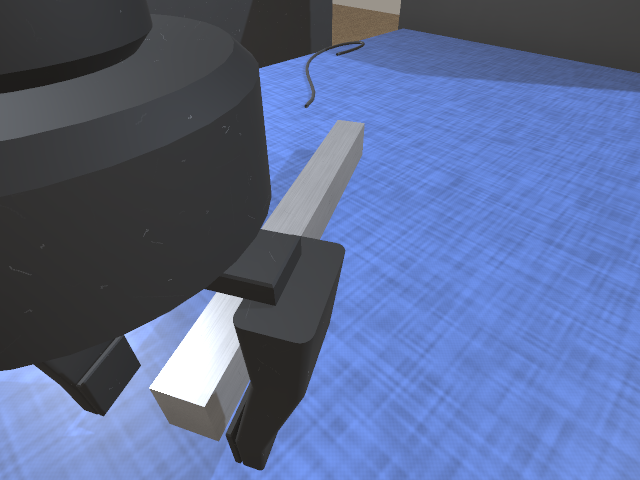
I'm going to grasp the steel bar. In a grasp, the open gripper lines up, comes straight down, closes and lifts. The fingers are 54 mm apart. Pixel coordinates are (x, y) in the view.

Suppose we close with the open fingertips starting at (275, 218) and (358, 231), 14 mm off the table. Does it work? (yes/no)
yes
